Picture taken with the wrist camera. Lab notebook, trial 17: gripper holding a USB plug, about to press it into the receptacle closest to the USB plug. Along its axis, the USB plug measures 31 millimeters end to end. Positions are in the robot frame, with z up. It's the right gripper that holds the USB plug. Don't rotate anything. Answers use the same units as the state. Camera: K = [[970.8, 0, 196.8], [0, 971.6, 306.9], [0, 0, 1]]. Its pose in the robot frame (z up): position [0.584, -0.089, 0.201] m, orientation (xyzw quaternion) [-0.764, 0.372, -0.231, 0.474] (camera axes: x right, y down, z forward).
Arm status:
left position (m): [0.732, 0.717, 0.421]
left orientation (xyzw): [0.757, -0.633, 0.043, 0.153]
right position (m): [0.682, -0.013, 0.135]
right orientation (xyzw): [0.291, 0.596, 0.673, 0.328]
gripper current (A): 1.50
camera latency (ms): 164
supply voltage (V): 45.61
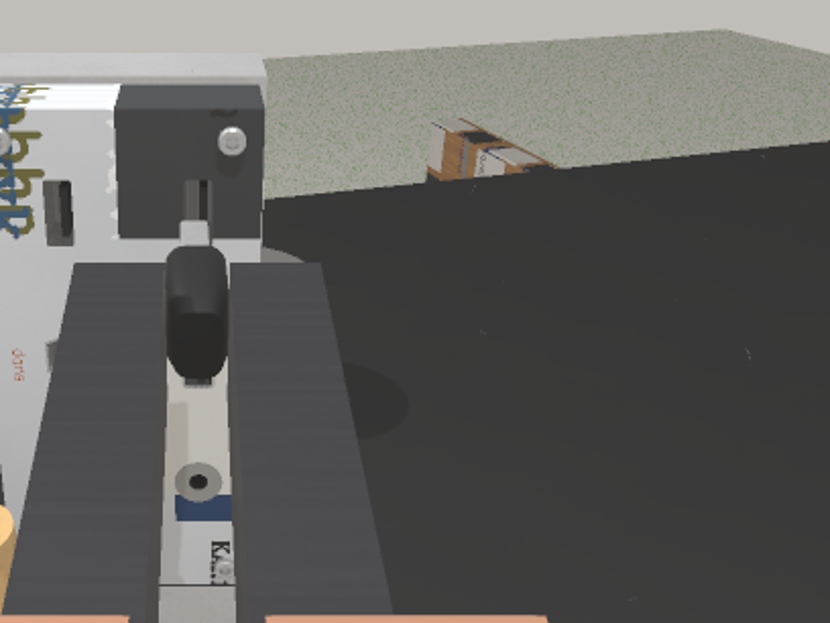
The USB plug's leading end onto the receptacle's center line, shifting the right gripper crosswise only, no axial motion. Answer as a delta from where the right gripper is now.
[0.000, -0.001, 0.002]
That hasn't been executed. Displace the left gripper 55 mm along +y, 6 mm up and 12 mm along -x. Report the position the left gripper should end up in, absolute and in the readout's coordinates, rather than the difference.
[0.720, 0.772, 0.427]
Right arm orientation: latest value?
[0.291, 0.596, 0.673, 0.328]
